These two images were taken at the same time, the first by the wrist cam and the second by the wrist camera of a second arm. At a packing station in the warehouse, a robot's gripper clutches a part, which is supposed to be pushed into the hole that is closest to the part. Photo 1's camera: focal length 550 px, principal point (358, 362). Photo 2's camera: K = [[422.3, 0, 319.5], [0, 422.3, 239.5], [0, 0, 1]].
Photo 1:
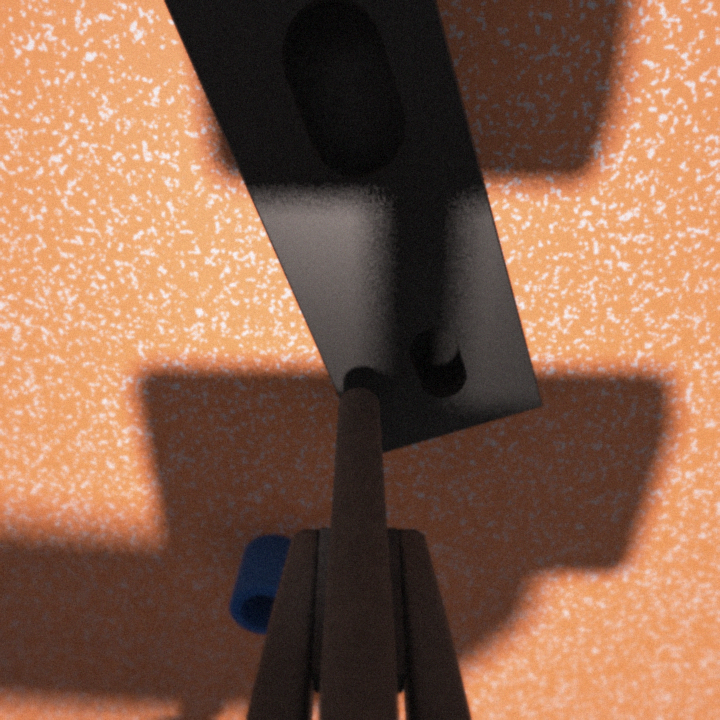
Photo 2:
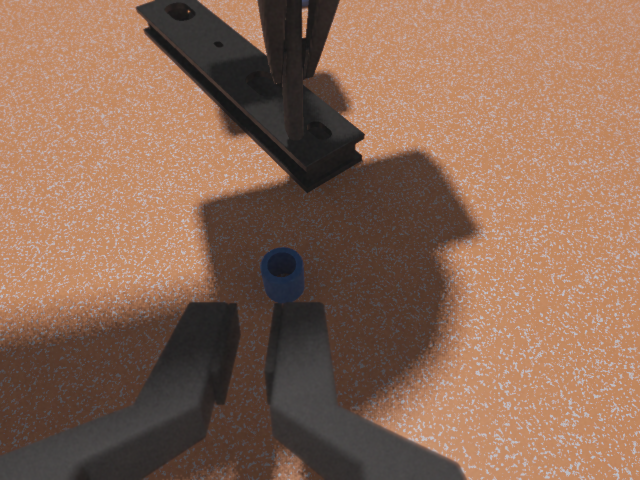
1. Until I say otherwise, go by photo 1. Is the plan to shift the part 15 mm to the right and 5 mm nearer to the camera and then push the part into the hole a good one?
Not yet. Twist the part 20° anticlockwise, as seen from its back end. Then make that move, and push it straight in.
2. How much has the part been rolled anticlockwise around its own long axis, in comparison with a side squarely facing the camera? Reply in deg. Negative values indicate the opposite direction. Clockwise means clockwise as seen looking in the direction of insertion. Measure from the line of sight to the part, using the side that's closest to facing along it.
0
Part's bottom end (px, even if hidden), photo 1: (358, 417)
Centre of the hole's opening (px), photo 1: (438, 364)
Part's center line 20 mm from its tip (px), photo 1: (358, 492)
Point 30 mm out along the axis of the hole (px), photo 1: (463, 464)
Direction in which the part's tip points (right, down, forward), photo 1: [0.00, -0.44, 0.90]
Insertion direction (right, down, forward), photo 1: [0.02, -0.43, 0.90]
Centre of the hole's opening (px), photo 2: (319, 130)
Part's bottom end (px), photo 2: (293, 132)
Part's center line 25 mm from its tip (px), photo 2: (292, 84)
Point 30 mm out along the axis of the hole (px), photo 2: (319, 74)
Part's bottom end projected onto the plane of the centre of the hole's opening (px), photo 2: (294, 145)
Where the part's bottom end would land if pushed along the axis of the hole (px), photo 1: (359, 394)
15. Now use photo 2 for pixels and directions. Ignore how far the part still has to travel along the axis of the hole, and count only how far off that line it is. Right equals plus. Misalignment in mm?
-12 mm
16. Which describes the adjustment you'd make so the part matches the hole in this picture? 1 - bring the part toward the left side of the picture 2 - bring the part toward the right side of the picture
2
